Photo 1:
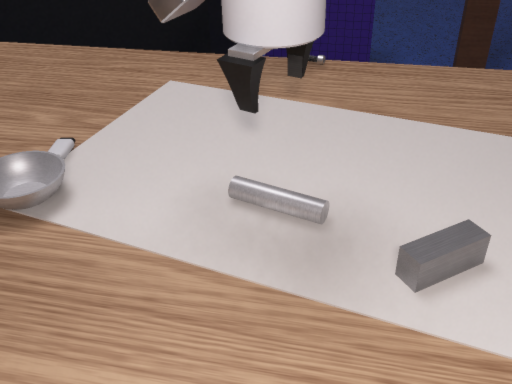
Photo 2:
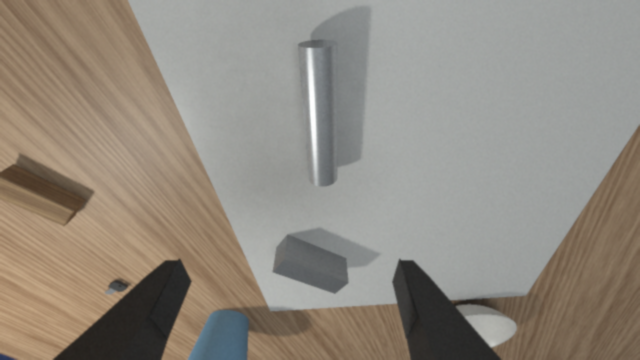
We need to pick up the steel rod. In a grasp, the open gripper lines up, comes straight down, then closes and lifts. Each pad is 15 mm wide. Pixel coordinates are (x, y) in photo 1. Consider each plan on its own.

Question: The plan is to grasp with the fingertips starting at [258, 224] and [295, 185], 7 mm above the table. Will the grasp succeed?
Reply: Yes.

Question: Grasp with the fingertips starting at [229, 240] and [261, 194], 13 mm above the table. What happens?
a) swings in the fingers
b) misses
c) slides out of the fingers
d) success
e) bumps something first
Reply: e

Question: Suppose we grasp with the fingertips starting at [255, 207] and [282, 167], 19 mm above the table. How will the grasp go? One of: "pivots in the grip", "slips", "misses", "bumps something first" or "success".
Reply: slips

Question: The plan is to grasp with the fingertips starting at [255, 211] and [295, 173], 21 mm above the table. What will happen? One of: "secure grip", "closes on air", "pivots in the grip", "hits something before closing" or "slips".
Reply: slips

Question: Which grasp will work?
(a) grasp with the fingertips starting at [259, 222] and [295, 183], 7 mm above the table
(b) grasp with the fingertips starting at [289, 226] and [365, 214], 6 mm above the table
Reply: (a)

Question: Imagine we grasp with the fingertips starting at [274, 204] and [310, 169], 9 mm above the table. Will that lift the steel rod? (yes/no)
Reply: no

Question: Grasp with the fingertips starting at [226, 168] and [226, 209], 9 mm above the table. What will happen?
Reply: A finger catches its edge, and pushes it aside.

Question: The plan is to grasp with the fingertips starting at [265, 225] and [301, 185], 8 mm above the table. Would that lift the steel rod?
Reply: Yes.

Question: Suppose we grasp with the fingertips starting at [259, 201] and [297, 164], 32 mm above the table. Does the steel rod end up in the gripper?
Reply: No.
